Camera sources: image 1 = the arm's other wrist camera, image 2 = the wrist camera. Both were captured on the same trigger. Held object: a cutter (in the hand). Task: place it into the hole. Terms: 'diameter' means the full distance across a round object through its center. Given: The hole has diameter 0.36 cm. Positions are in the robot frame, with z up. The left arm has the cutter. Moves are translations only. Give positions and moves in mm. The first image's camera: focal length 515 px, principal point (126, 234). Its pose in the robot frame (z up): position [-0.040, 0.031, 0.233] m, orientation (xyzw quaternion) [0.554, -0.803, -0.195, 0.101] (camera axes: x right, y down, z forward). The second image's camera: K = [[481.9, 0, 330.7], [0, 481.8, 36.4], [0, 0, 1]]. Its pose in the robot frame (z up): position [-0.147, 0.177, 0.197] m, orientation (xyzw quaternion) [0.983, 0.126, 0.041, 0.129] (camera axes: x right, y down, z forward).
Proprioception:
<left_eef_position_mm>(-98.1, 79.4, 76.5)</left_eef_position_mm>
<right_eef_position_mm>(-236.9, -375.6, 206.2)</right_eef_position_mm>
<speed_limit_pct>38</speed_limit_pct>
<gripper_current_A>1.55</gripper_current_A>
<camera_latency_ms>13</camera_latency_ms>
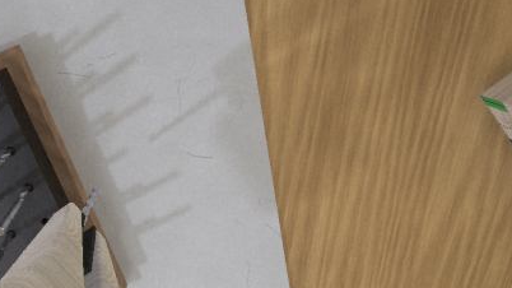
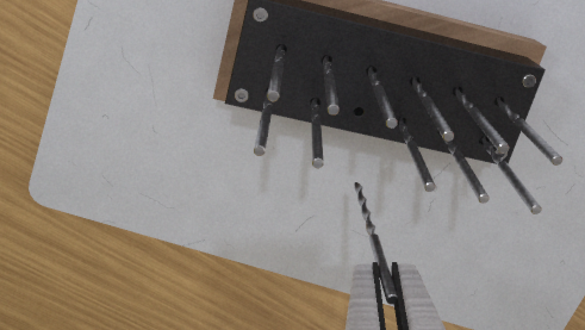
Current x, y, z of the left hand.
(-98.1, 79.4, 76.5)
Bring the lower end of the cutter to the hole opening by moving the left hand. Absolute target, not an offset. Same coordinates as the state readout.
(-105.5, 108.0, 73.7)
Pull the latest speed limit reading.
38%
